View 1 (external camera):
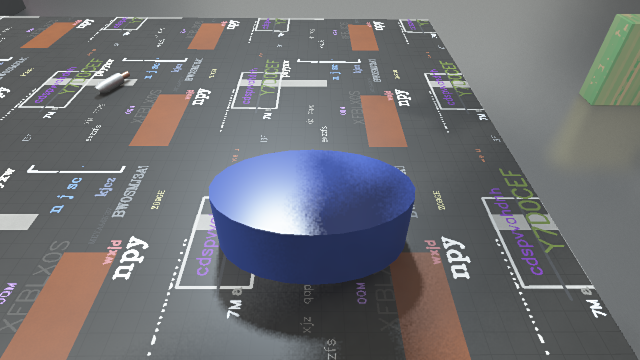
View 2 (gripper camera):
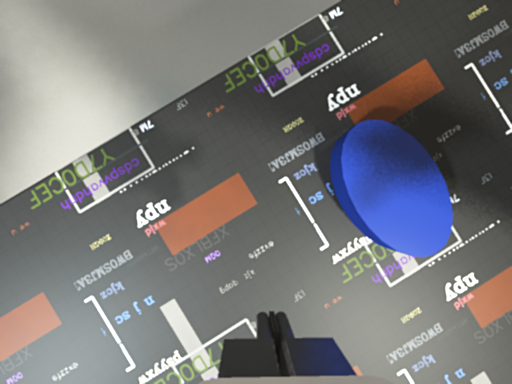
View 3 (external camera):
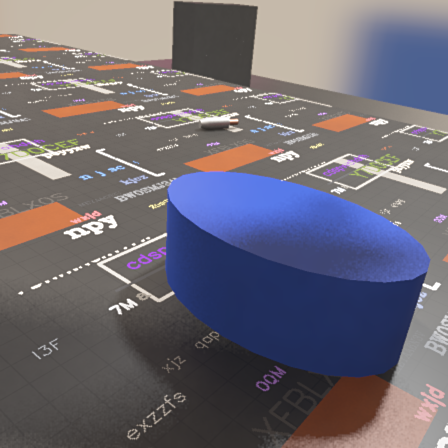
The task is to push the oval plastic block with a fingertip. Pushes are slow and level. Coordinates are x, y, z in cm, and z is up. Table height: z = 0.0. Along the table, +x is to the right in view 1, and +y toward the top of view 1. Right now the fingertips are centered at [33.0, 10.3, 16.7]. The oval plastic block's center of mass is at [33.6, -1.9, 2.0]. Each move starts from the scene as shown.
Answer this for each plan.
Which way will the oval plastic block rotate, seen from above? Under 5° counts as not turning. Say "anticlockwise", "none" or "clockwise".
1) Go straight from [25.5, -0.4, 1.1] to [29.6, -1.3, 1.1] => none
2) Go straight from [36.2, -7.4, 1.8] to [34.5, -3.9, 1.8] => none
